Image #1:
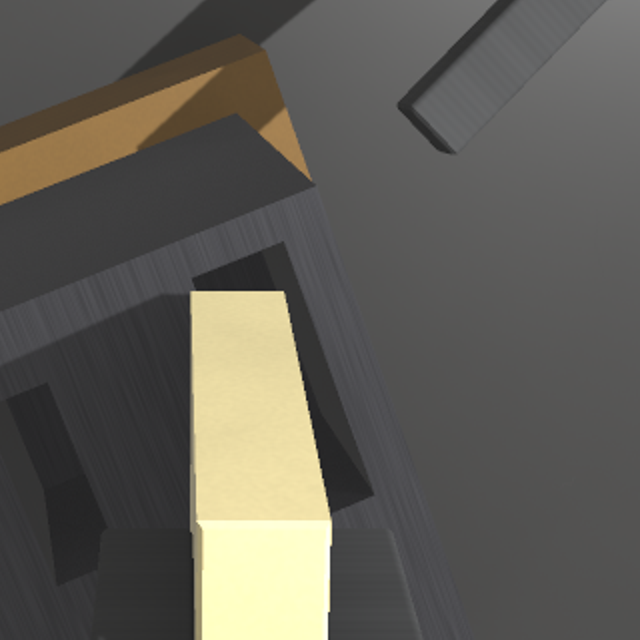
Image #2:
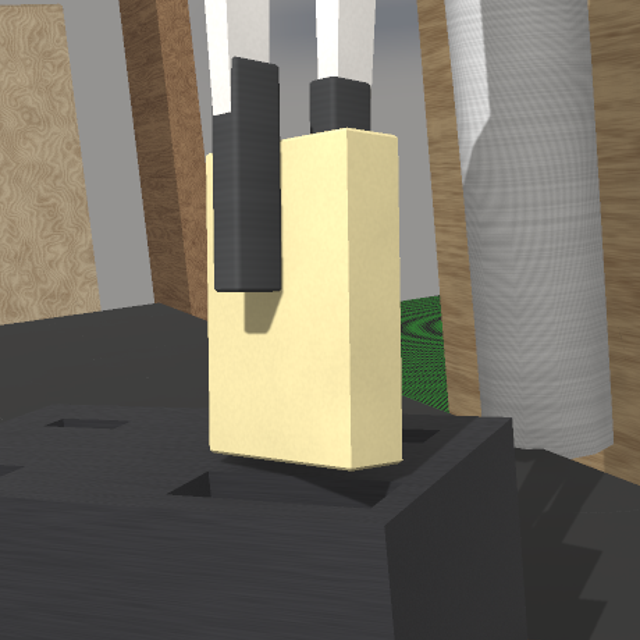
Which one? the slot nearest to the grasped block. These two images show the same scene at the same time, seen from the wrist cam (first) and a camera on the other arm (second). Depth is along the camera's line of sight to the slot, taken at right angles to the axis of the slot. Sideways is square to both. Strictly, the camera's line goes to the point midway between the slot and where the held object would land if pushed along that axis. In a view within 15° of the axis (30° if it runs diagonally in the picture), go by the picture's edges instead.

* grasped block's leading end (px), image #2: (301, 457)
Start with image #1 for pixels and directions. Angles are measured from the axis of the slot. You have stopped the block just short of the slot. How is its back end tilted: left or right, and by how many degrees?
Left, 10°
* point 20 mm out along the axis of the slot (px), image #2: (272, 380)
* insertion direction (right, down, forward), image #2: [0.08, 0.99, 0.15]
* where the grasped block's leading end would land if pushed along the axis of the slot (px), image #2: (303, 473)
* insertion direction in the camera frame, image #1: [-0.16, -0.18, 0.97]
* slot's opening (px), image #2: (283, 488)
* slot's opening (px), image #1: (285, 389)
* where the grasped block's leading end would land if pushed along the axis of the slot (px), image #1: (231, 416)
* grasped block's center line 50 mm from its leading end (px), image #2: (298, 190)
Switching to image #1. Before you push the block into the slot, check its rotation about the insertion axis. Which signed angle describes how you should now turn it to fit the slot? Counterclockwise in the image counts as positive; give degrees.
+20°
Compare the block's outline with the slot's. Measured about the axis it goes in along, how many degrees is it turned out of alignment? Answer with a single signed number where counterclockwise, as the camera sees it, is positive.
-20 degrees
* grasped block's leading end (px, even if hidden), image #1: (235, 425)
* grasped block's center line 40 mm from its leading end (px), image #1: (250, 596)
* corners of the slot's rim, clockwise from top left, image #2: (165, 494), (208, 471), (403, 482), (370, 508)
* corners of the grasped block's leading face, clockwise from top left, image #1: (194, 293), (279, 293), (274, 550), (194, 550)
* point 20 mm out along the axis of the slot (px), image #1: (323, 450)
